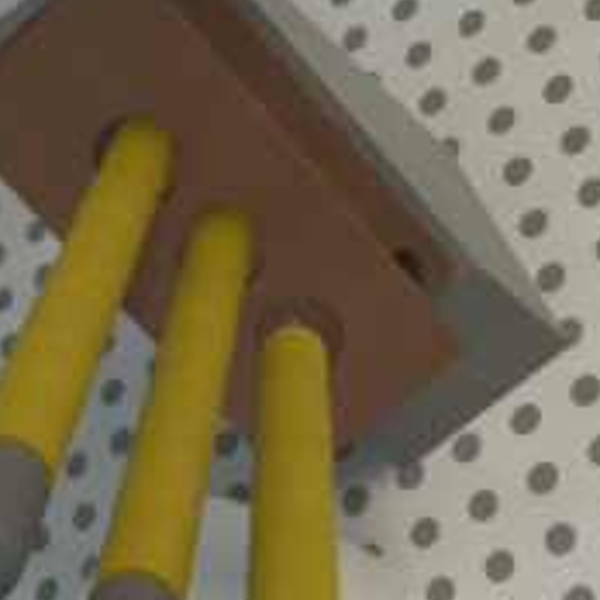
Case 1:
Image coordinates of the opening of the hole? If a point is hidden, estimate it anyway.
[297, 335]
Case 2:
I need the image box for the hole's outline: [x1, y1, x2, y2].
[252, 292, 342, 377]
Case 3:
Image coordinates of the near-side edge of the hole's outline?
[302, 292]
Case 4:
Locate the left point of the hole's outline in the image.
[252, 330]
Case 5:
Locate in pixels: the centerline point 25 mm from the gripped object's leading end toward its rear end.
[293, 385]
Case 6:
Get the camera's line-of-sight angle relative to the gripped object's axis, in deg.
16
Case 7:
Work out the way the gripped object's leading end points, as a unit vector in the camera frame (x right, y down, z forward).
[0.00, -0.39, 0.92]
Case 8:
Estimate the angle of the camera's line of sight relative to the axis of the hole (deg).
20
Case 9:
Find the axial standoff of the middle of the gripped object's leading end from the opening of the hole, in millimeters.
9.4
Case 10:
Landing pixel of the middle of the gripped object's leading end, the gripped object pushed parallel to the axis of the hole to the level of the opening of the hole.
[295, 298]
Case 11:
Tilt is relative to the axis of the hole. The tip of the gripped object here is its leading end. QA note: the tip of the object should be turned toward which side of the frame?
Right
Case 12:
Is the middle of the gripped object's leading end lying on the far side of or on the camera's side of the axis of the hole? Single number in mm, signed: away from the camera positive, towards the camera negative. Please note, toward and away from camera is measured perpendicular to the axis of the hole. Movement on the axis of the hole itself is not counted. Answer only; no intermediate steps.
-5.0
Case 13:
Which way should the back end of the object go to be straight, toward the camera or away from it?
Away from the camera, by 4°.
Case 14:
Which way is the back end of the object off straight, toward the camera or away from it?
Toward the camera, by 4°.
